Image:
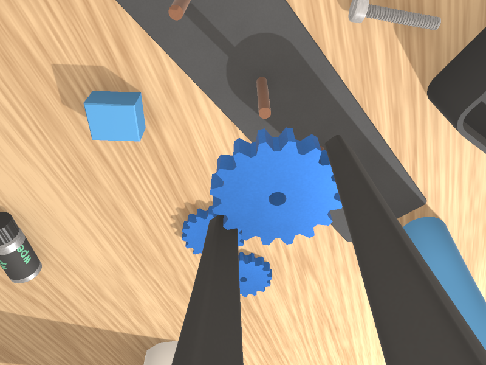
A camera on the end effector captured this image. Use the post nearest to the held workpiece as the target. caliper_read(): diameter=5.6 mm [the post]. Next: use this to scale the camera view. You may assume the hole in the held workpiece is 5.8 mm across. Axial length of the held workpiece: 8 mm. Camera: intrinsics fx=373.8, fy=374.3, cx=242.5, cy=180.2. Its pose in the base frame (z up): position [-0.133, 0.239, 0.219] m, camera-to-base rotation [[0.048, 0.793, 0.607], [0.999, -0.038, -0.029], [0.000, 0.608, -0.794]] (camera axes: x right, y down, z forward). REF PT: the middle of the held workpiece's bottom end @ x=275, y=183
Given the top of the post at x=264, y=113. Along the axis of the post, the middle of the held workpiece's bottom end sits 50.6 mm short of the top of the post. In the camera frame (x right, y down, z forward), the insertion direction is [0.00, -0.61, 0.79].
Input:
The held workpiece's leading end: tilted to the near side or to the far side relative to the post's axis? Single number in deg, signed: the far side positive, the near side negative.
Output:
0.0
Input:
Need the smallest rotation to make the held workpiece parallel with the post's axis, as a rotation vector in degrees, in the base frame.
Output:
[0, 0, 0]
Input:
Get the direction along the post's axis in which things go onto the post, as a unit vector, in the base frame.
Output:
[0.00, 0.00, -1.00]
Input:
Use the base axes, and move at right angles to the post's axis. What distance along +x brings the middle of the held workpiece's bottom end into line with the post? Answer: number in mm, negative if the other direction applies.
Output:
-0.9
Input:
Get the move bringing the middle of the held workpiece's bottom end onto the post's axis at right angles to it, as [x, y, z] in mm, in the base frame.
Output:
[-0.9, -1.3, 0.0]
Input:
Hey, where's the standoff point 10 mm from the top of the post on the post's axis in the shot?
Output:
x=265, y=124
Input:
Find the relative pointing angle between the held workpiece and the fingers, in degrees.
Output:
0.0
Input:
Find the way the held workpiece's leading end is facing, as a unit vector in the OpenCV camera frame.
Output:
[0.00, -0.61, 0.79]
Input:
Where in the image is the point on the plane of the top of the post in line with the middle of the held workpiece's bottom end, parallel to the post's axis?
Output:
x=267, y=114
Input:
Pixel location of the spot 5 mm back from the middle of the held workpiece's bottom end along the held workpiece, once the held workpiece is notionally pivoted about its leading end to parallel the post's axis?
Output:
x=276, y=192
